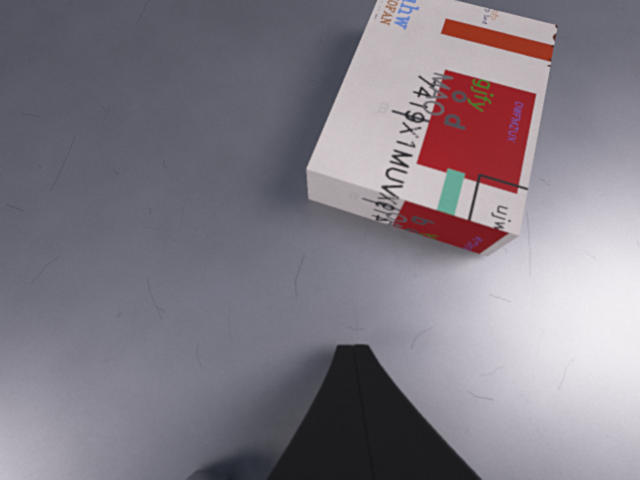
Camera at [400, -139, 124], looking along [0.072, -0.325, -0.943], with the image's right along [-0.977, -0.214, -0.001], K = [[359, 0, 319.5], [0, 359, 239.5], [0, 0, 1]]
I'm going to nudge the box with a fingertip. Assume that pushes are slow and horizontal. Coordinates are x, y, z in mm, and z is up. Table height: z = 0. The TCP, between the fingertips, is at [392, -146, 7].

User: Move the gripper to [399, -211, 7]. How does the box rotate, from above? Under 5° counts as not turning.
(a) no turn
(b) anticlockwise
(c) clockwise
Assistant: c
